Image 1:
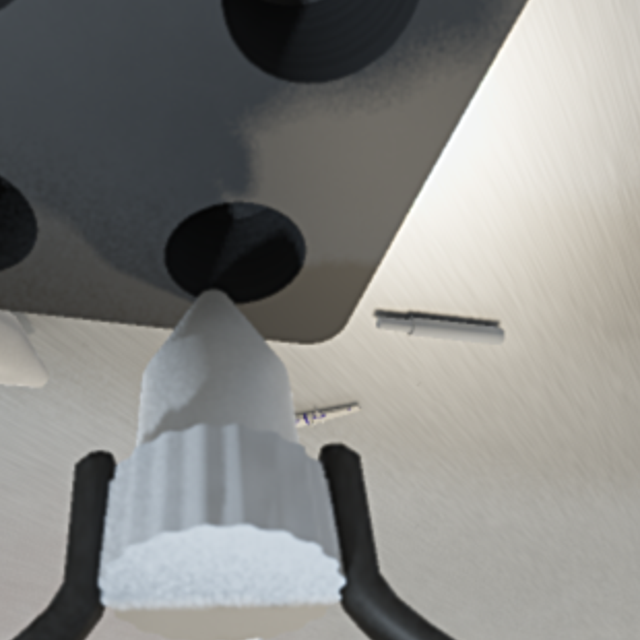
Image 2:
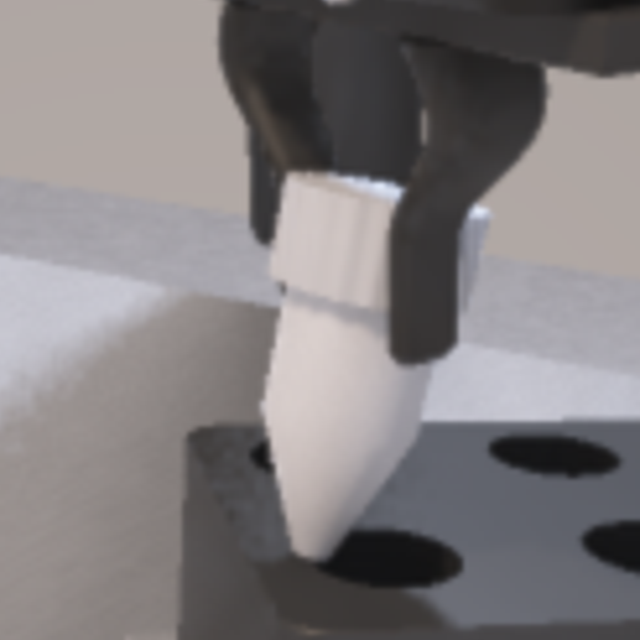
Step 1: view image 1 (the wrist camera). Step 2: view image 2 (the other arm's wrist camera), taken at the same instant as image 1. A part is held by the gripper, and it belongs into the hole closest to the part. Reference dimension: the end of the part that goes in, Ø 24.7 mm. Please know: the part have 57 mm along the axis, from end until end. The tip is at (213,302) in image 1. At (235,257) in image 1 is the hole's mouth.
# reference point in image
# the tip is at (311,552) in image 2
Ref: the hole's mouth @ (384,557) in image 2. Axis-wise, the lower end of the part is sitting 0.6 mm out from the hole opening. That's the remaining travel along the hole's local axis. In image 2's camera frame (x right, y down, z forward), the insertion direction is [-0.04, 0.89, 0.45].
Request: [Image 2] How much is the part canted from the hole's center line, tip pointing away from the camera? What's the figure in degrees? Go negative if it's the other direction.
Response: -4
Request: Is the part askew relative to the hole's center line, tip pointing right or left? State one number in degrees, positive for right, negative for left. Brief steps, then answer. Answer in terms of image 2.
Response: Tip at (311,552)
50 mm back along its center line: (378,243)
If it were straight, that would be at (336,242)
The difference has a component of 41.1 px right
At about 6.7 px/mm, that's 41.1 / 6.7 = 6.1 mm
Its back end leans asin(6.1 / 50) = 7° that way, so its tip points left
=> -7
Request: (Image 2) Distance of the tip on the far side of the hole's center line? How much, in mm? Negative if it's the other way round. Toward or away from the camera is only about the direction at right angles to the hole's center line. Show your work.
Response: Image 2: tip at (311,552), hole at (384,557)
Image 1: tip at (213,302), hole at (235,257)
Let g be the gap along the axis, d the offset away from image 2's camera, and s the offset to the right in image 2
s ≈ -12.0 mm
In image 2 it looks -0.3 mm out along the axis: 0.92 g + 0.38 d + 0.01 s = -0.3
In image 1 it looks -4.8 mm across the axis (right is positive): -0.84 d + 0.54 s = -4.8
Solving: g = 0.6 mm, d = -2.0 mm
=> -2.0
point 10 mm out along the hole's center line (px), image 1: (237,298)
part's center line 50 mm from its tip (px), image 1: (219,539)
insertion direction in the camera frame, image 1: [-0.02, -0.75, 0.66]
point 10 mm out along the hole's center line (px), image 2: (390,499)
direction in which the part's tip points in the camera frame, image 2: [-0.17, 0.91, 0.39]
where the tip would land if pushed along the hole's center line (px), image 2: (311,555)
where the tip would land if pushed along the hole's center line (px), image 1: (213,300)
